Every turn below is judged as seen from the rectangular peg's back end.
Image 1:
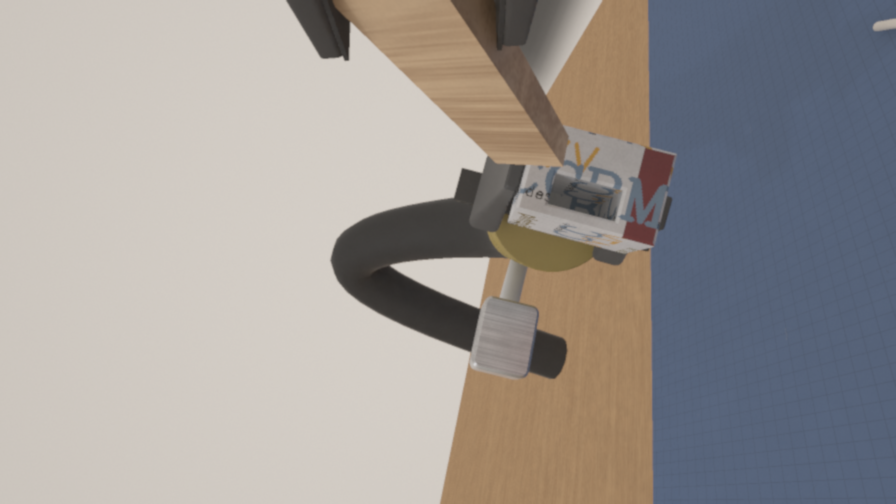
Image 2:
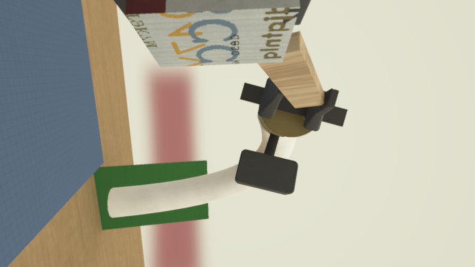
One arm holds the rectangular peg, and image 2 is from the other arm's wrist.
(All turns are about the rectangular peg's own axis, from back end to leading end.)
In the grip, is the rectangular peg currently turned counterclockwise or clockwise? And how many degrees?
Clockwise, 16°
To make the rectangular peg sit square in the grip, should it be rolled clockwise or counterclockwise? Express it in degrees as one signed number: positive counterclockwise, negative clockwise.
+16
